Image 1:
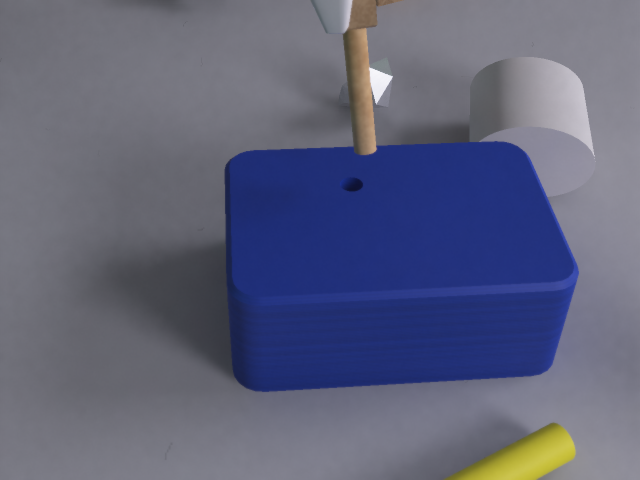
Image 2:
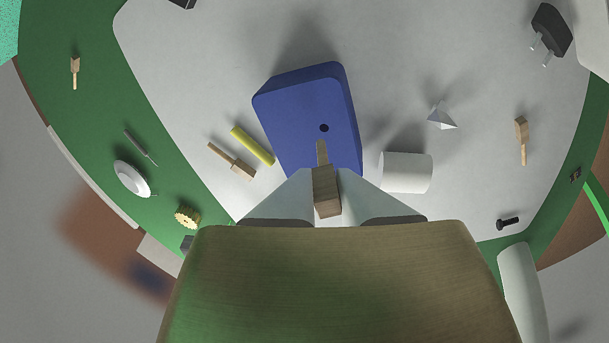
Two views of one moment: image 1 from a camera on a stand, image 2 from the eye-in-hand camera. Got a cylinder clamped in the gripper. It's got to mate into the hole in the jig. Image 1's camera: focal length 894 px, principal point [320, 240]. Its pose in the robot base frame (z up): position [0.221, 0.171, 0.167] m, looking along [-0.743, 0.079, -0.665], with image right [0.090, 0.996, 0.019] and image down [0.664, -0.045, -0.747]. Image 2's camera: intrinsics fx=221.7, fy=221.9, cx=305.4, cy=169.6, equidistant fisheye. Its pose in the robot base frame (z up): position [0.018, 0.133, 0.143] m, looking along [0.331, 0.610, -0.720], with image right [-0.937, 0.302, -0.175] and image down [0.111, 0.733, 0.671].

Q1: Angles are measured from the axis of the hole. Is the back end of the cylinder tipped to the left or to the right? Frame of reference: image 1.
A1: left

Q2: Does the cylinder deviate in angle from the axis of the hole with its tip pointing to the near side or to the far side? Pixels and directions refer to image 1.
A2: near side

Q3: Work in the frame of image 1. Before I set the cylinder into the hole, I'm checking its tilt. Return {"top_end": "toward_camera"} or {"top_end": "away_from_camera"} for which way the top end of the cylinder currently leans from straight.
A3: {"top_end": "away_from_camera"}

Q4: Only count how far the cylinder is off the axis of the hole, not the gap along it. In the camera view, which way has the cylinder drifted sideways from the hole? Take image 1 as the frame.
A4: To the right

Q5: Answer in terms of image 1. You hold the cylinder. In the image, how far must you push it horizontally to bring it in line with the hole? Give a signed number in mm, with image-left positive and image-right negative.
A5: +3 mm

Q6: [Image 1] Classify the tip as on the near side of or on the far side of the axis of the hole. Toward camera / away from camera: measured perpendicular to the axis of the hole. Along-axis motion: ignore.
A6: near side

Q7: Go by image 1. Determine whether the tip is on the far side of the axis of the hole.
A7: no

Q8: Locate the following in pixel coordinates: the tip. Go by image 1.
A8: [365, 150]

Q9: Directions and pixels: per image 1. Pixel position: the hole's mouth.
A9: [351, 184]

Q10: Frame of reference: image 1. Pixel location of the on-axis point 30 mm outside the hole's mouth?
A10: [357, 79]

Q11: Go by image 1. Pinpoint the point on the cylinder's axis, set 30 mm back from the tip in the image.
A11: [354, 26]

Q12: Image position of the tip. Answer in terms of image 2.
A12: [320, 142]

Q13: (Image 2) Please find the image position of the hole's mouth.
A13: [324, 128]

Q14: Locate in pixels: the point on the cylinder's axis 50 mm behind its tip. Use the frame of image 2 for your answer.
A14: [328, 202]

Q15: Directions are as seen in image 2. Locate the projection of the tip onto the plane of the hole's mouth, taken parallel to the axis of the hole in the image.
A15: [322, 132]

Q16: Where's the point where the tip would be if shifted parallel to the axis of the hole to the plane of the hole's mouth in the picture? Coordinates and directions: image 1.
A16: [362, 187]
